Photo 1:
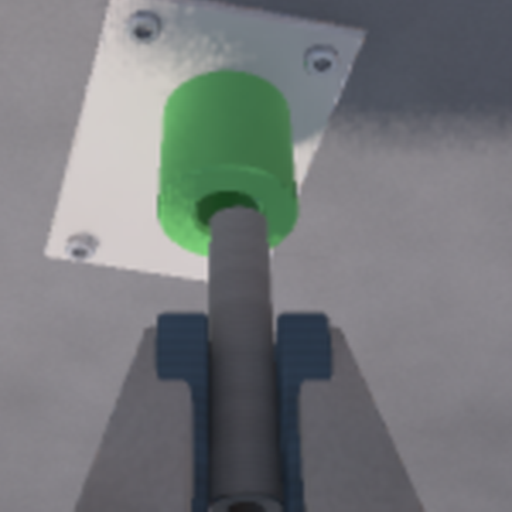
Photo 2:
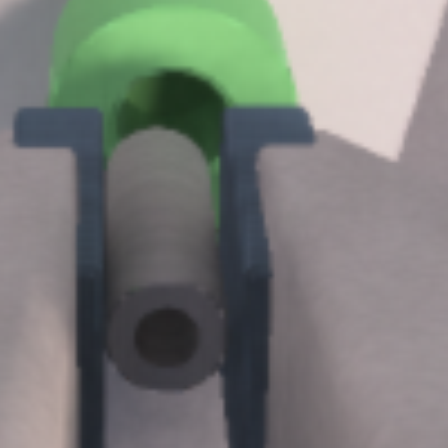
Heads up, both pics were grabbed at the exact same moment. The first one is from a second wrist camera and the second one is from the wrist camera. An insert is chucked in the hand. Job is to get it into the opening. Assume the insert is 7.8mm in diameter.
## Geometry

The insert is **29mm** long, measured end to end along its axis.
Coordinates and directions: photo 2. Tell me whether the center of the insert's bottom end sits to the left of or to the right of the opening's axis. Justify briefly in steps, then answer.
Leading end at x=157, y=177, opening at x=173, y=128
Gap along the axis ≈ 3.1 mm
Pushed straight in, it lands at x=156, y=161
Its miss has a component of 20.1 px to the left
Scale that way ≈ 12.96 px/mm
Offset = 20.1 / 12.96 = 1.6 mm
Answer: Left
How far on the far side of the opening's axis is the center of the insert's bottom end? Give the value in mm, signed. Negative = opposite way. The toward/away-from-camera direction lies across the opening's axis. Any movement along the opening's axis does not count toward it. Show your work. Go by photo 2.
Photo 2: leading end at x=157, y=177, opening at x=173, y=128
Photo 1: leading end at x=238, y=224, opening at x=227, y=215
Let g be the gap along the axis, d the offset away from photo 2's camera, and s the offset to the right in photo 2
s ≈ -1.5 mm
In photo 2 it looks 3.6 mm out along the axis: 0.38 g + 0.93 d + 0.01 s = 3.6
In photo 1 it looks 1.1 mm out along the axis: 0.83 g - 0.56 d + 0.03 s = 1.1
Solving: g = 3.1 mm, d = 2.6 mm
Answer: 2.6
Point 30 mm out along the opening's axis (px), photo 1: x=231, y=490
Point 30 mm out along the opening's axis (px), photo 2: x=189, y=309
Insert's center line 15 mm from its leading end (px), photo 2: x=161, y=252
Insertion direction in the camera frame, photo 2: [0.00, -0.40, 0.92]
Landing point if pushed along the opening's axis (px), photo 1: x=237, y=202
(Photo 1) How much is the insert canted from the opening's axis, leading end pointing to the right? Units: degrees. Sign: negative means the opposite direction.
0
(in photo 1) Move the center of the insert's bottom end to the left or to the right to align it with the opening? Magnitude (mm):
1.4 mm left
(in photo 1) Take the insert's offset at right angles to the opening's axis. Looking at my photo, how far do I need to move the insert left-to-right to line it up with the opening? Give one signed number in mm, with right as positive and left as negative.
-1.4 mm
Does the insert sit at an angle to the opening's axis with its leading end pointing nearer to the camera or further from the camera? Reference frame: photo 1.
Nearer
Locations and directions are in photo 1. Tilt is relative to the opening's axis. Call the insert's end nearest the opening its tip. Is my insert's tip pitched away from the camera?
No.
